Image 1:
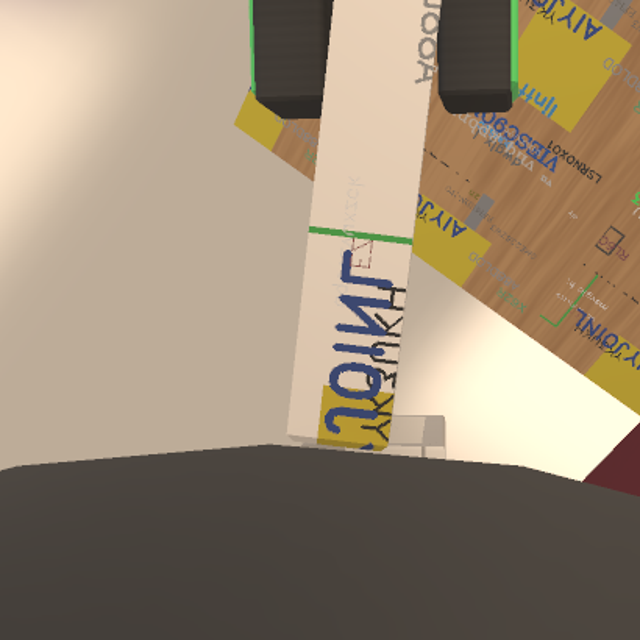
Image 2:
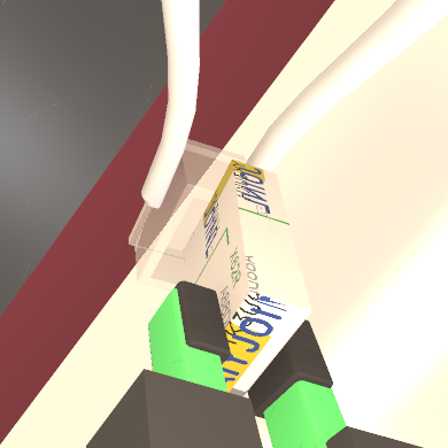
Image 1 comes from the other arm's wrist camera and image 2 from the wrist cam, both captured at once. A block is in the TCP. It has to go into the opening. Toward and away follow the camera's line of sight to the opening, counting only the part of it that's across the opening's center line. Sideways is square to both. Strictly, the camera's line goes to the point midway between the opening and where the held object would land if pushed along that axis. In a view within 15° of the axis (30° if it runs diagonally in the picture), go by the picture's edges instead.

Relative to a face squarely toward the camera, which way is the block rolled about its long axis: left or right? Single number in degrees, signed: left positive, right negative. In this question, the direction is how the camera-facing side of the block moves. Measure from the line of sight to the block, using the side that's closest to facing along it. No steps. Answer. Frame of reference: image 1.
3
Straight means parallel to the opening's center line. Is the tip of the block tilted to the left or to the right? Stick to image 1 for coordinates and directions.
The tip is tilted to the left.
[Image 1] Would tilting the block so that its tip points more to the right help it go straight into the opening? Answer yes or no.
yes
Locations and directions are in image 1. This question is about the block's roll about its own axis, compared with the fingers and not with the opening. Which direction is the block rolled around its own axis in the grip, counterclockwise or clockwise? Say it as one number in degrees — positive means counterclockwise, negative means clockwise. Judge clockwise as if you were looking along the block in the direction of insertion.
6
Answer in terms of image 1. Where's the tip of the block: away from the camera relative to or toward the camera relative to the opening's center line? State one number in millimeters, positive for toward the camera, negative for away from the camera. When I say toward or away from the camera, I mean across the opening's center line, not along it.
13.4
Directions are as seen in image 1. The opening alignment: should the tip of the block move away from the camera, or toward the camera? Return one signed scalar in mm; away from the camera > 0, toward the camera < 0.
13.4
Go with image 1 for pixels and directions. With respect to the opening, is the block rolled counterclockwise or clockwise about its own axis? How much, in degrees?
counterclockwise, 2°
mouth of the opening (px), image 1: (379, 428)
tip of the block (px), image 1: (344, 430)
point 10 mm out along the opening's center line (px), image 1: (379, 355)
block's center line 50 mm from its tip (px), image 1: (391, 18)
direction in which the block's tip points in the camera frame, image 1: [-0.12, 0.99, 0.11]
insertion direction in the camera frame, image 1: [0.00, 1.00, 0.10]
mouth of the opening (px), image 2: (190, 245)
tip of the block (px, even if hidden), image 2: (227, 212)
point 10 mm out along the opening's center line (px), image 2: (194, 268)
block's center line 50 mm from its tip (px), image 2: (241, 347)
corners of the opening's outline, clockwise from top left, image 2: (193, 197), (236, 209), (188, 287), (150, 277)
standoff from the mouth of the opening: 1.5 mm
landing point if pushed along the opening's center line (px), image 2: (226, 209)
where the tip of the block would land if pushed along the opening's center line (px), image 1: (344, 441)
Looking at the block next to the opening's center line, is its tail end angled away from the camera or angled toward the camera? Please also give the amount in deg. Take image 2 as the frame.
toward, 4°
